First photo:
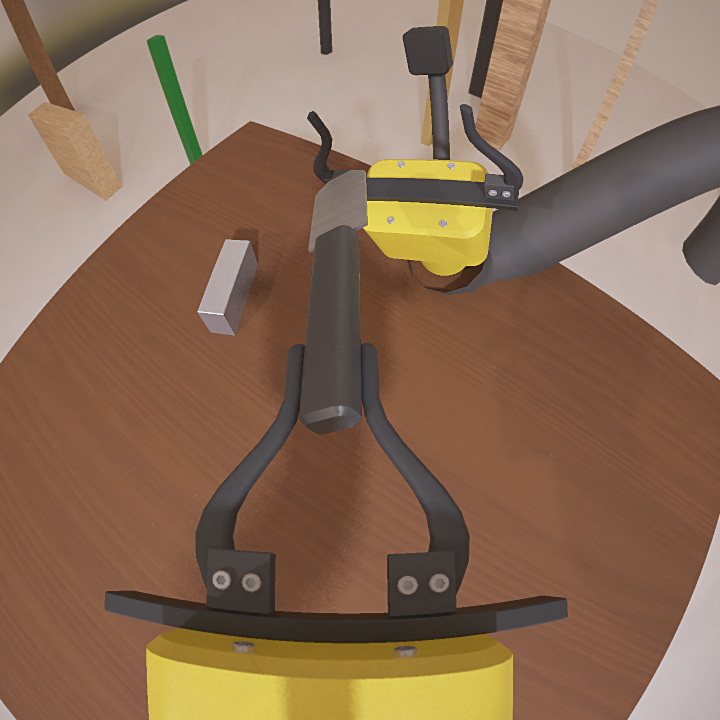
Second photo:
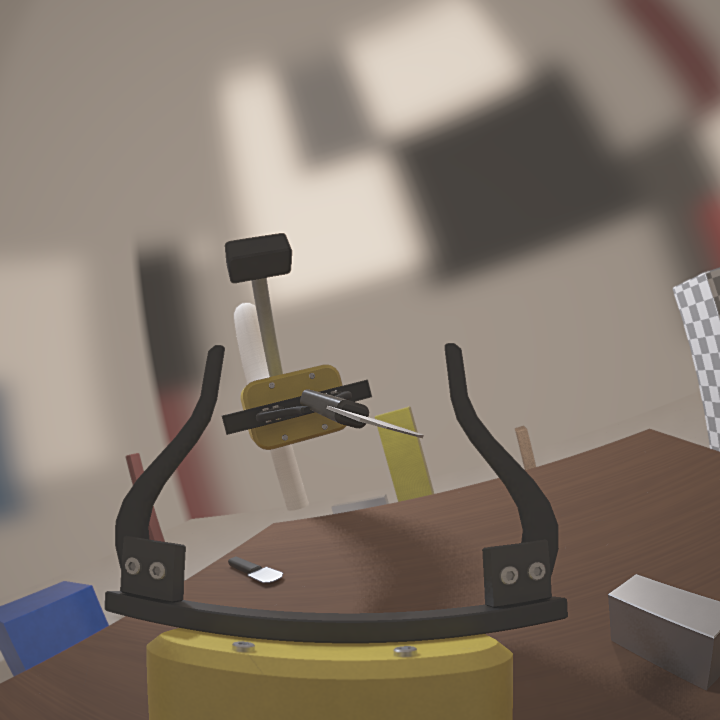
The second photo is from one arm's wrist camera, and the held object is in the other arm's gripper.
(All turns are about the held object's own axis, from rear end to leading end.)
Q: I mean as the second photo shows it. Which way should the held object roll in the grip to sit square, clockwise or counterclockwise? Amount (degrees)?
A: 30° counterclockwise

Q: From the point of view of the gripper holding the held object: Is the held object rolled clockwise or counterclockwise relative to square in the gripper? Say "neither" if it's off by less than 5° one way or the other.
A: counterclockwise

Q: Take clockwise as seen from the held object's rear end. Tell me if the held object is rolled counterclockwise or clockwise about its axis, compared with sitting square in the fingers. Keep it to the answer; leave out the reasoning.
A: counterclockwise
